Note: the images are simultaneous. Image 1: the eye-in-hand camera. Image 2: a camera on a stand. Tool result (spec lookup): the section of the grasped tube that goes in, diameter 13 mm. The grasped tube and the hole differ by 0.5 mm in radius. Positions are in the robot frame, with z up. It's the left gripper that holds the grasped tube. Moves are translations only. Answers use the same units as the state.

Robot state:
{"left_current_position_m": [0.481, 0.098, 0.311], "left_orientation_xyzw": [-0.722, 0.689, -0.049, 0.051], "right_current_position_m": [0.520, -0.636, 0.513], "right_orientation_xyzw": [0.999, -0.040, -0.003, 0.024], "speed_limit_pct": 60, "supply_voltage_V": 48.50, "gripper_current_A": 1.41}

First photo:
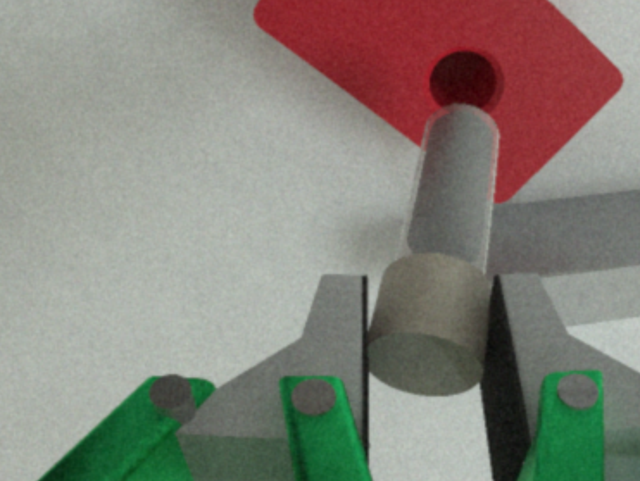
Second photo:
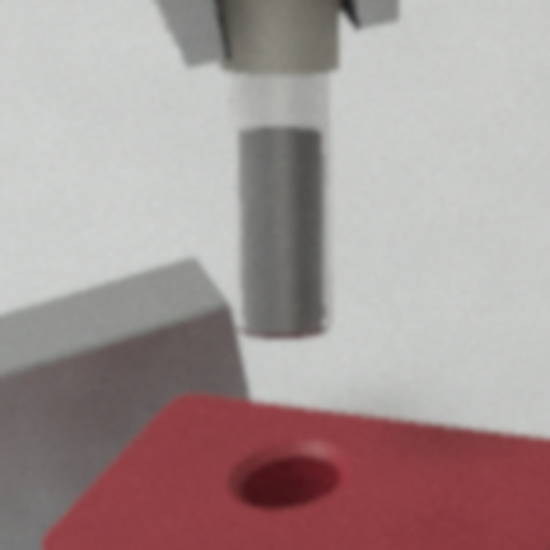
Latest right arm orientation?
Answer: [0.999, -0.040, -0.003, 0.024]
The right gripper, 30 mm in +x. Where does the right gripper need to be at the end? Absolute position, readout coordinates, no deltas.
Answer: [0.550, -0.636, 0.513]
